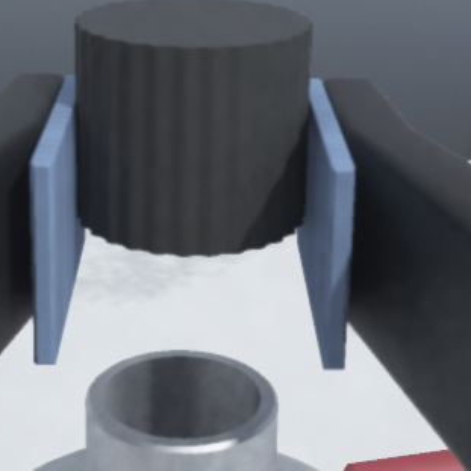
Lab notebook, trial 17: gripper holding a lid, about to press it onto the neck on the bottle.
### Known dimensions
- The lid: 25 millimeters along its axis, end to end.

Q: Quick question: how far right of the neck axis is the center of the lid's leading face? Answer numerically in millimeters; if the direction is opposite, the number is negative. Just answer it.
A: 0.7
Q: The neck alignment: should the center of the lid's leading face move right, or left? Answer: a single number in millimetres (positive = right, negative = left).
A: -0.7
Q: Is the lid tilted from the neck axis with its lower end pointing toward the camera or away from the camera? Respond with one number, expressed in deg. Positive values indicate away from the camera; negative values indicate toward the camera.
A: 0.1
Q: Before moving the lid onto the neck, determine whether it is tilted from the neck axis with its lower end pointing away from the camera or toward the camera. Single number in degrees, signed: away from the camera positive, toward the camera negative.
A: 0.1
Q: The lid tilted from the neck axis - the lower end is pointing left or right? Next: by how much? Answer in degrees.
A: 0.2 deg right
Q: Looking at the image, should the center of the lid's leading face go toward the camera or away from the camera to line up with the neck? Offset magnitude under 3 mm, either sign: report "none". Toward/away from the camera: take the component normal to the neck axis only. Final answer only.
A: Toward
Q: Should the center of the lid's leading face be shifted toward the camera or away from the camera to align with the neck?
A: Toward
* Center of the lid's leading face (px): [190, 210]
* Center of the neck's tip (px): [181, 394]
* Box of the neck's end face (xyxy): [89, 350, 274, 446]
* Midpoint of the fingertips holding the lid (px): [192, 159]
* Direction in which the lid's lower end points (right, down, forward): [-0.01, 0.97, 0.23]
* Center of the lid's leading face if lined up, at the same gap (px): [184, 250]
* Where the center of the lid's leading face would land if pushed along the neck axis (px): [188, 345]
